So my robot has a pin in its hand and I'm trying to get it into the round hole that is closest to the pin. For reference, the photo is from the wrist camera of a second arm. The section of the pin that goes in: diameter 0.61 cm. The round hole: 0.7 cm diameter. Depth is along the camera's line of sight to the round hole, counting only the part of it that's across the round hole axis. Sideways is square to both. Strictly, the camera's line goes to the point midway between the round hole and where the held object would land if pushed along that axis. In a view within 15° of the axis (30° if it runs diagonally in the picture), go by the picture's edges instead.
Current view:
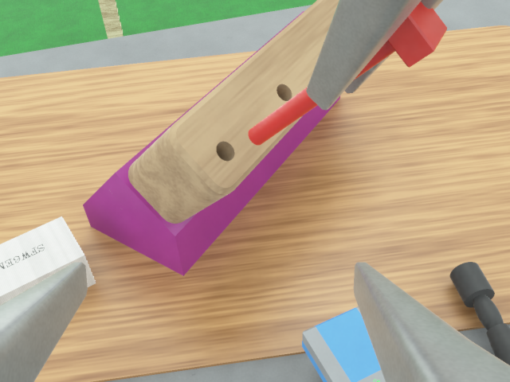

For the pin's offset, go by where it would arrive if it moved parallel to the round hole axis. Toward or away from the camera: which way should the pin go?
Toward the camera

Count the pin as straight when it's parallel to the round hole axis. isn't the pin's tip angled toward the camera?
yes
